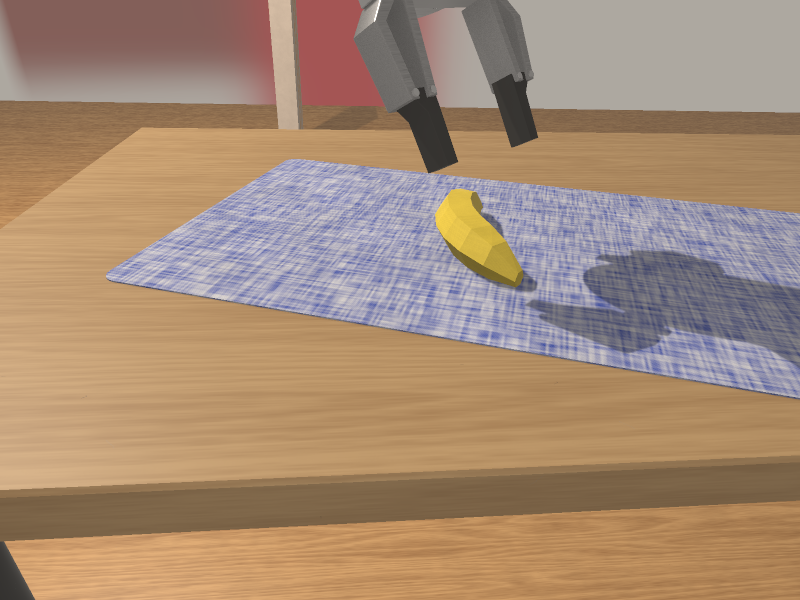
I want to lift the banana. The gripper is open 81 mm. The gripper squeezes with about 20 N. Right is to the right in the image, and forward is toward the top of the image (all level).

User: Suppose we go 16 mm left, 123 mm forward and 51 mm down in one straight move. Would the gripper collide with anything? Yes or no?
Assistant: No
